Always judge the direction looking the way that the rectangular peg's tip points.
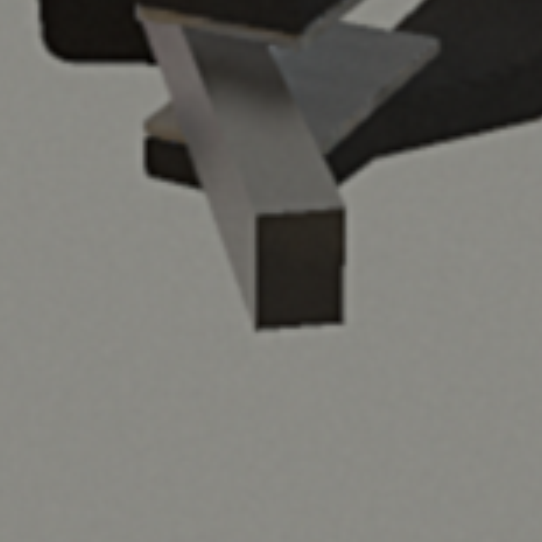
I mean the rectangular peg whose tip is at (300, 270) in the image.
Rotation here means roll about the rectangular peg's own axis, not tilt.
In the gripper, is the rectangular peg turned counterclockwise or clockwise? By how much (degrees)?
Counterclockwise, 2°
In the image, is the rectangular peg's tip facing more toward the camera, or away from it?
Toward
